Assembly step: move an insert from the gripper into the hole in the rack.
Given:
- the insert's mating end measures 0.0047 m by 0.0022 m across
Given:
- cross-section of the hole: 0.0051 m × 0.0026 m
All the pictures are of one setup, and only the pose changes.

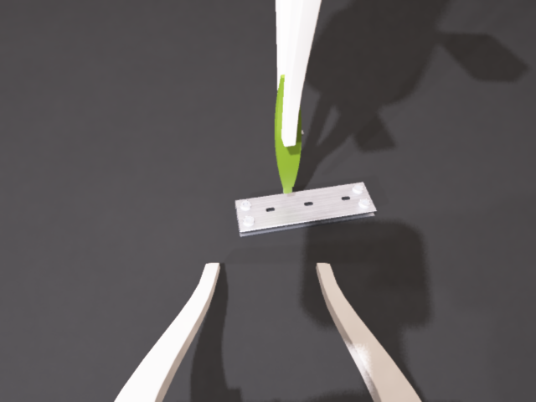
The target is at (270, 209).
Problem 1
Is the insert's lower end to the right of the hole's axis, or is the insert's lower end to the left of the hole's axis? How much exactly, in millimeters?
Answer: Right, 8.9 mm
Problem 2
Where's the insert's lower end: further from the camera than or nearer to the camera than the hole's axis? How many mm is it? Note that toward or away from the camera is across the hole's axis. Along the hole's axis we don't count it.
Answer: Further, 5.8 mm
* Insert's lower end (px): (287, 191)

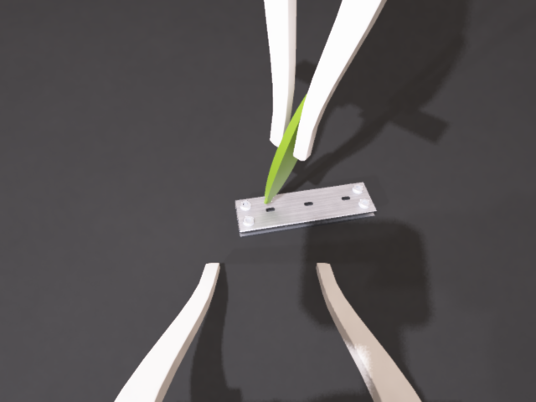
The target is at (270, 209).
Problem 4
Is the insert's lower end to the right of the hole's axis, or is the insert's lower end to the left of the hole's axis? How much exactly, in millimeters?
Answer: Left, 1.7 mm
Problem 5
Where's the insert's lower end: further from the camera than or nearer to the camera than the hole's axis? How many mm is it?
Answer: Further, 2.2 mm
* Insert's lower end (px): (267, 201)

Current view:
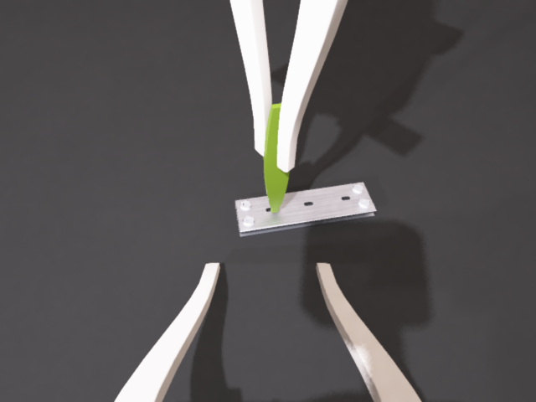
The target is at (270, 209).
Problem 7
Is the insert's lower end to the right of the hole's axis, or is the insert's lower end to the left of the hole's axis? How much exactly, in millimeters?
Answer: Right, 2.5 mm
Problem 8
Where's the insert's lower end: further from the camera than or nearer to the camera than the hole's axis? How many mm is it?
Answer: Nearer, 2.3 mm
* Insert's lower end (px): (274, 211)

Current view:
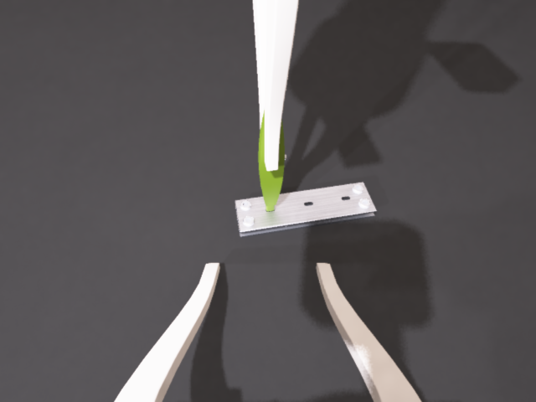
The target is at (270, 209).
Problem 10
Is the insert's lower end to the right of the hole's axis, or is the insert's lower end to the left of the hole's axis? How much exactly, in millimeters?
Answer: 0.0 mm
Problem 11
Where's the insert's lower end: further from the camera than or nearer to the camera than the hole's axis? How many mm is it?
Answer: 0.0 mm
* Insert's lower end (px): (270, 209)

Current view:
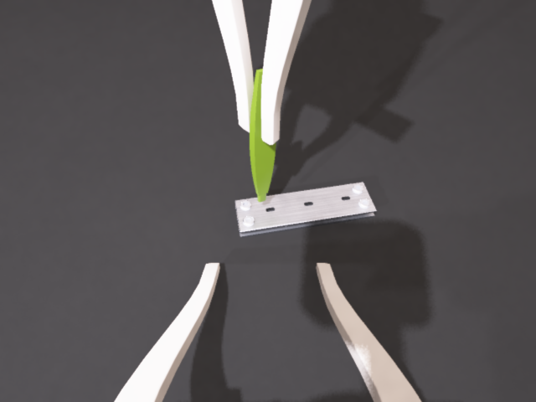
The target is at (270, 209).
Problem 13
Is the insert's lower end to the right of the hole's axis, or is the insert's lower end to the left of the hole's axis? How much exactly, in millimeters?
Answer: Left, 4.5 mm
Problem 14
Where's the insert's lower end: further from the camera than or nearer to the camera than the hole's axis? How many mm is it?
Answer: Nearer, 0.2 mm
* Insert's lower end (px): (262, 200)

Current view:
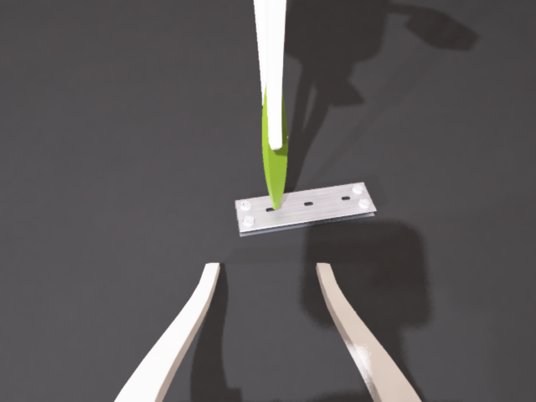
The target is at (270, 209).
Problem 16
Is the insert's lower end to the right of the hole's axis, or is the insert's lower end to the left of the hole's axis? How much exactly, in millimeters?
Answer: Right, 3.4 mm
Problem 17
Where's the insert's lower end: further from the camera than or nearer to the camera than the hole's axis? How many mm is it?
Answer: Nearer, 0.7 mm
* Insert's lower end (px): (276, 207)

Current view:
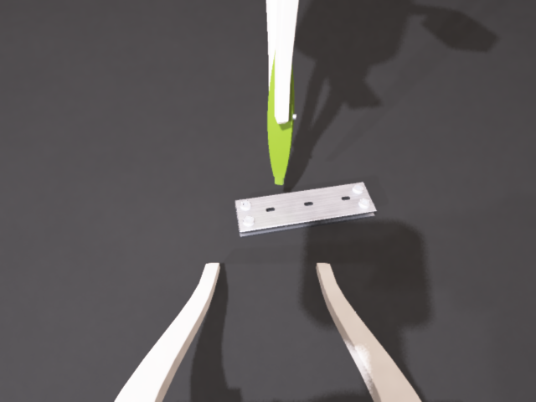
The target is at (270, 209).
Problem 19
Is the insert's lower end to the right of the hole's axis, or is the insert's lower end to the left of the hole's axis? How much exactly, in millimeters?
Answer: Right, 4.2 mm
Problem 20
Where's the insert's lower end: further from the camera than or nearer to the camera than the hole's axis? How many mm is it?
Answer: Further, 7.1 mm
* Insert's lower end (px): (279, 183)

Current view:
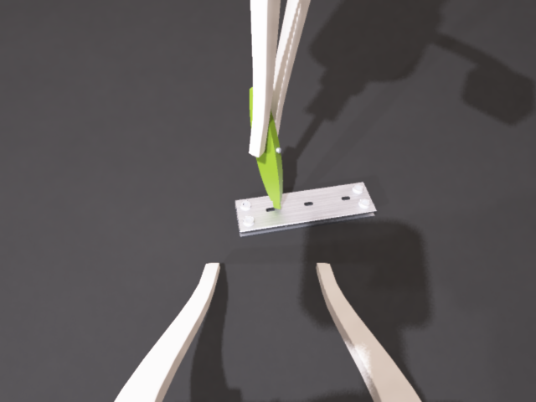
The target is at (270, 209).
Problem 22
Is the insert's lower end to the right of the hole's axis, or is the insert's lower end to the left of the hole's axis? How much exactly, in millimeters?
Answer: Right, 3.8 mm
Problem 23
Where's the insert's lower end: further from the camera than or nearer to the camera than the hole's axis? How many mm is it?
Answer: Further, 0.8 mm
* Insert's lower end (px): (277, 207)
